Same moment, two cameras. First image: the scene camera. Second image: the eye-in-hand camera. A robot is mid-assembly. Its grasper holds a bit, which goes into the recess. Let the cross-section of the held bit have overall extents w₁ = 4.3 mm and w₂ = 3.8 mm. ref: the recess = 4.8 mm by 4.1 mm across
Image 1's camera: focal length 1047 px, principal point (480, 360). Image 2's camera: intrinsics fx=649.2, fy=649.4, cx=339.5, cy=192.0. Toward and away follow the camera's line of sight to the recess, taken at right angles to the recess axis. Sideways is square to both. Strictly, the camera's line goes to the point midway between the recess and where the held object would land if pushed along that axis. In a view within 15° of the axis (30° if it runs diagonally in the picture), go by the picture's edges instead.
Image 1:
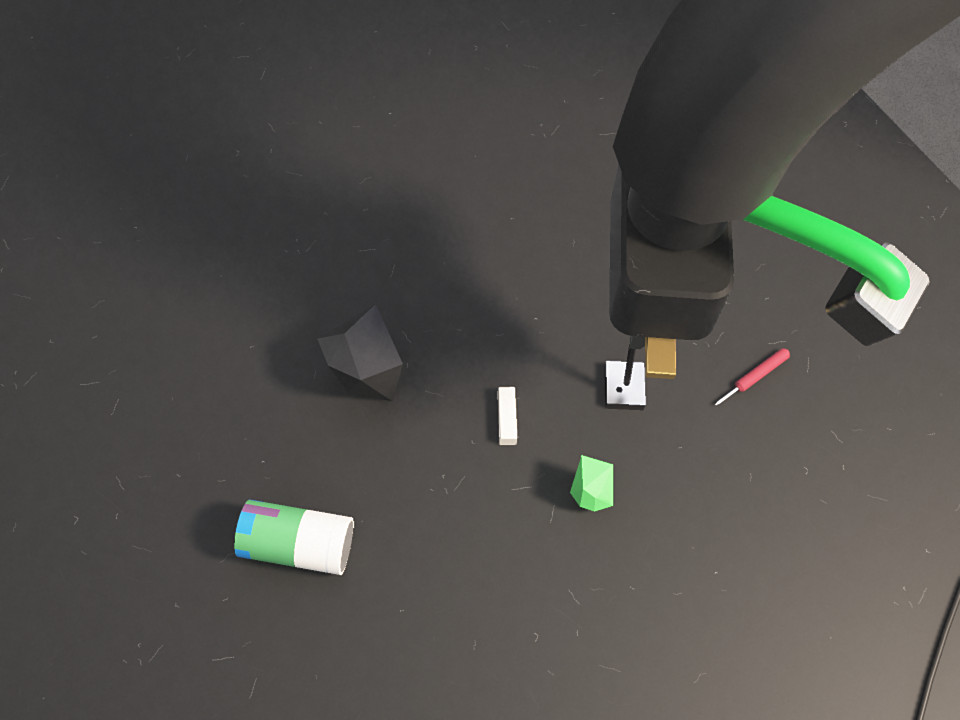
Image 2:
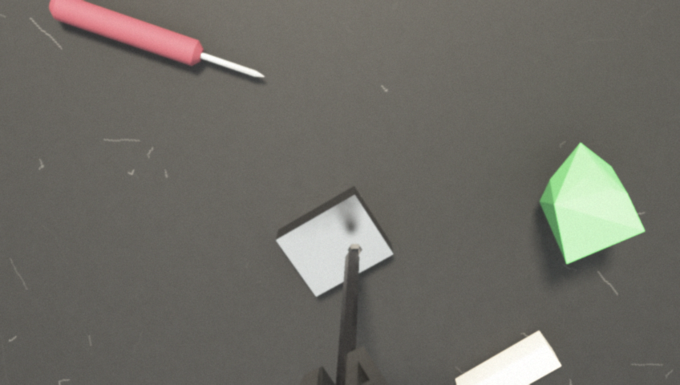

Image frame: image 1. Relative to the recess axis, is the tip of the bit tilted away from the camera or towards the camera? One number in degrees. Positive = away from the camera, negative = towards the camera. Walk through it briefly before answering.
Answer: Tip at (626, 383)
30 mm back along its center line: (630, 357)
If it were straight, that would be at (634, 361)
The difference has a component of 3.1 px away from the camera
At about 1.48 px/mm, that's 3.1 / 1.48 = 2.1 mm
Its rear end leans asin(2.1 / 30) = 4° that way, so its tip points towards the camera
Answer: -4

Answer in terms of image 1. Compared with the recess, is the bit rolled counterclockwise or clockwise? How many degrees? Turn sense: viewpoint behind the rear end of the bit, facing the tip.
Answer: 2 degrees clockwise

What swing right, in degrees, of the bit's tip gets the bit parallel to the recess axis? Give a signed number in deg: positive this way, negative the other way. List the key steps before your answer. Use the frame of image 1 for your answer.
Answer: Tip at (626, 383)
30 mm back along its center line: (630, 357)
If it were straight, that would be at (634, 361)
The difference has a component of 4.6 px left
At about 1.7 px/mm, that's 4.6 / 1.7 = 2.7 mm
Its rear end leans asin(2.7 / 30) = 5° that way, so its tip points right
Answer: -5
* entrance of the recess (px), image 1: (619, 389)
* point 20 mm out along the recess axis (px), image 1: (624, 375)
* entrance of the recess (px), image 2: (355, 249)
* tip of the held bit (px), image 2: (352, 256)
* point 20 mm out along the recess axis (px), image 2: (356, 278)
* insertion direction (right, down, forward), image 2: [0.00, -0.34, 0.94]
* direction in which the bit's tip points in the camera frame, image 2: [0.05, -0.44, 0.90]
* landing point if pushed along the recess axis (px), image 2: (351, 241)
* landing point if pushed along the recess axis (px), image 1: (624, 390)

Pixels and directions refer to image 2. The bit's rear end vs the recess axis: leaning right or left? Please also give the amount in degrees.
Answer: 3 degrees left

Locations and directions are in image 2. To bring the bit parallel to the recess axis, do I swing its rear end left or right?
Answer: right
